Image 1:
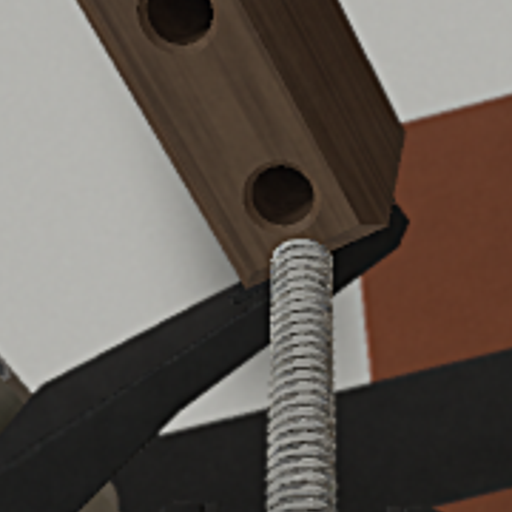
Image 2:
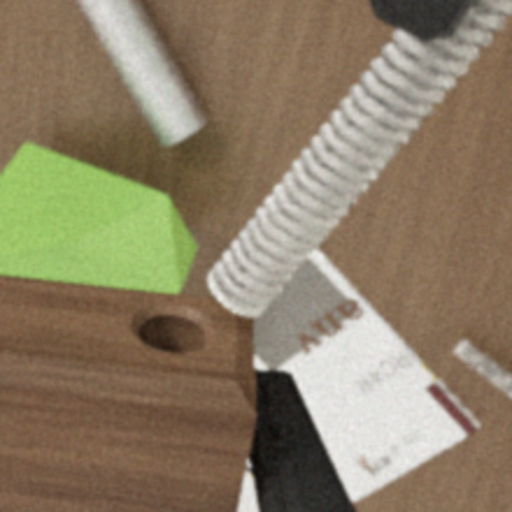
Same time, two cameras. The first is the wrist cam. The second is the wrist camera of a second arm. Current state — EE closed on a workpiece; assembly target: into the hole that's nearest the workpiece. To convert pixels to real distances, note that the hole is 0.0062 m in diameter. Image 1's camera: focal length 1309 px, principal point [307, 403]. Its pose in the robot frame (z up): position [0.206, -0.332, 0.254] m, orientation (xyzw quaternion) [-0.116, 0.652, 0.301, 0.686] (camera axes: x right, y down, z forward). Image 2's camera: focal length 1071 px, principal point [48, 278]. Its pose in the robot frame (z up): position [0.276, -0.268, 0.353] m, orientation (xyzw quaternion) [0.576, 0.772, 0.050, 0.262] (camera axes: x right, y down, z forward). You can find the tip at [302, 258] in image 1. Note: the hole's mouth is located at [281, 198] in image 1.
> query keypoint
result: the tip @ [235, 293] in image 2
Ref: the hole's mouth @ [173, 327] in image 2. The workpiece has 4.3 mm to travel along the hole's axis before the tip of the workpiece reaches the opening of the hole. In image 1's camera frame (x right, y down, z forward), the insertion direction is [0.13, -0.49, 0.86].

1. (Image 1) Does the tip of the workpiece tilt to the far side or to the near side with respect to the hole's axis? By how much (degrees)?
Near side, 20°
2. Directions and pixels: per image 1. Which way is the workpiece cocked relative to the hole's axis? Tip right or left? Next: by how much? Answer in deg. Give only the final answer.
Left, 14°
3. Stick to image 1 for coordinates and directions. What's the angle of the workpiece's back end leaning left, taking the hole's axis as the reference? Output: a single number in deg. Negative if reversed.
-14
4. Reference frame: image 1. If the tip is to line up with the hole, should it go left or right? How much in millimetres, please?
Left, 3.9 mm
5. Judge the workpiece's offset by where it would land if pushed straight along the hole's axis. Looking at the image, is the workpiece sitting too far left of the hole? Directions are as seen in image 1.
No
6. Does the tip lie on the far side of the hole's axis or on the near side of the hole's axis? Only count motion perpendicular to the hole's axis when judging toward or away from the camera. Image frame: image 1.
Far side
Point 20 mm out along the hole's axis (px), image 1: [247, 283]
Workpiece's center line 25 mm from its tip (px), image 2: [414, 71]
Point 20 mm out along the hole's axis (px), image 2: [199, 127]
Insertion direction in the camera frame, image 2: [-0.04, 0.84, 0.54]
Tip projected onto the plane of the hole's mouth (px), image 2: [228, 332]
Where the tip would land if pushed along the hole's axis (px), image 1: [307, 241]
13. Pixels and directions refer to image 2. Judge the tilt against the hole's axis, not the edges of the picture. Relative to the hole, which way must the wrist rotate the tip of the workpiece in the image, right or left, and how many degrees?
Right, 24 degrees
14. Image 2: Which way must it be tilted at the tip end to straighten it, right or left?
right
